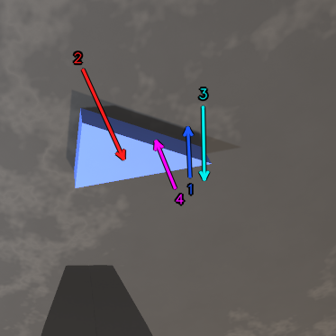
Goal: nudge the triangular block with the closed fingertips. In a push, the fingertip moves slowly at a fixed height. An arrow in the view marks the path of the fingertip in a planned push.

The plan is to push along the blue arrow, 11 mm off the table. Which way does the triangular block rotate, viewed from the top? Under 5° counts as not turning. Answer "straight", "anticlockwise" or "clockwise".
anticlockwise
